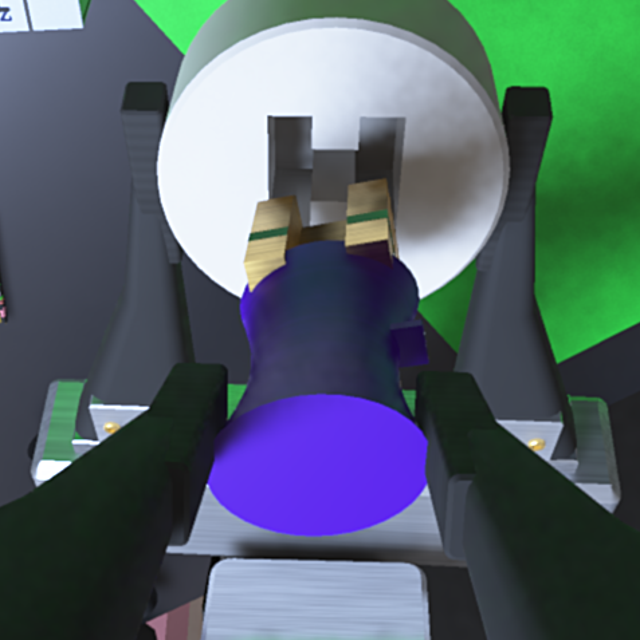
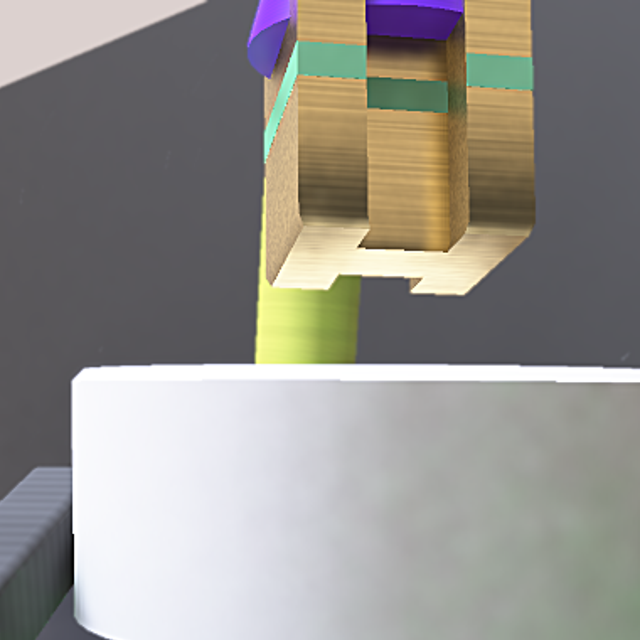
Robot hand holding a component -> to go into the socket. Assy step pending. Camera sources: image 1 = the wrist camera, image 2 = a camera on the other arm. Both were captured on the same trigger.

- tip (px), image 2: [391, 263]
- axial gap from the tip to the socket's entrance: 10.2 mm
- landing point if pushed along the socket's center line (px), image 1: [334, 211]
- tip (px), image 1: [333, 245]
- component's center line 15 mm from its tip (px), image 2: [389, 109]
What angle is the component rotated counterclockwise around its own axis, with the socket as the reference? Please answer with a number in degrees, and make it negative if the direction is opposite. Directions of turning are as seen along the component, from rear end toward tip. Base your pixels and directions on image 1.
13
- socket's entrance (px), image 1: [333, 176]
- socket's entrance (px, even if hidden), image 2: [387, 373]
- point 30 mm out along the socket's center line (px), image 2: [390, 66]
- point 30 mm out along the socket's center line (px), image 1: [330, 286]
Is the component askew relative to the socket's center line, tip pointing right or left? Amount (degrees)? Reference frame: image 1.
1° right
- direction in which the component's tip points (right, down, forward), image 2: [0.01, 1.00, -0.10]
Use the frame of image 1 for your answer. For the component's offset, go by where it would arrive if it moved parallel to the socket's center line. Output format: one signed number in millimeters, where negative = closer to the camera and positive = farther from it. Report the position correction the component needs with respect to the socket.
-7.0
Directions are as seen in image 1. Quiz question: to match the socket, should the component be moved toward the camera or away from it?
Toward it
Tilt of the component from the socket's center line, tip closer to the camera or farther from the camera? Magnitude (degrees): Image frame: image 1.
10° farther
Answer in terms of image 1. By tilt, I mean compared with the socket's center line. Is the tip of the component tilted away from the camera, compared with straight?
Yes
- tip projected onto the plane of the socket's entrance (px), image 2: [390, 372]
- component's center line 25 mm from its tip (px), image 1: [327, 320]
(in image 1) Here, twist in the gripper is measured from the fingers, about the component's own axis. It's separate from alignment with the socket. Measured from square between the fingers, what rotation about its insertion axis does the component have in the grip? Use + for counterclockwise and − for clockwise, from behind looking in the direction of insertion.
13°
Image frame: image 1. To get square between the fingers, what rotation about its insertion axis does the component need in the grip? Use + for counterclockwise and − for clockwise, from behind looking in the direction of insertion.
-13°
